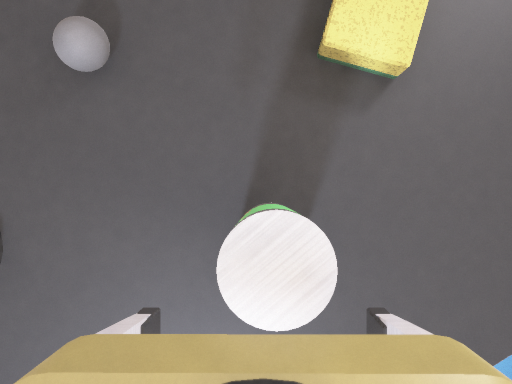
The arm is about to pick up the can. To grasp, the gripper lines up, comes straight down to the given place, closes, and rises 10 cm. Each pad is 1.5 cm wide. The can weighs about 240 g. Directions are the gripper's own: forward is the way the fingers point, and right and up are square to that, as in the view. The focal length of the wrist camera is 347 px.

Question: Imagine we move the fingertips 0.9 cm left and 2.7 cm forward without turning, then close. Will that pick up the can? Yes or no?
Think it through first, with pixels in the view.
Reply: Open fingertips: [159, 306] and [332, 306]
Their height above the table: 11.0 cm
Way in: clear.
The fingers overlap it by 2.4 cm from their tips.
They meet a corner or a slope.
That's too steep for friction to hold.
Answer: No

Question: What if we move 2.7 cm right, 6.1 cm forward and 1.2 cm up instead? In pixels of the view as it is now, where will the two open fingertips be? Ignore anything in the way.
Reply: [234, 268] and [380, 268]

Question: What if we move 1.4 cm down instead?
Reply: [161, 360] and [366, 361]

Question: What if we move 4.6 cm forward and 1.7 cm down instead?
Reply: [184, 326] and [341, 326]

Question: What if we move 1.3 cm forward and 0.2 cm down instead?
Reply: [168, 321] and [357, 321]
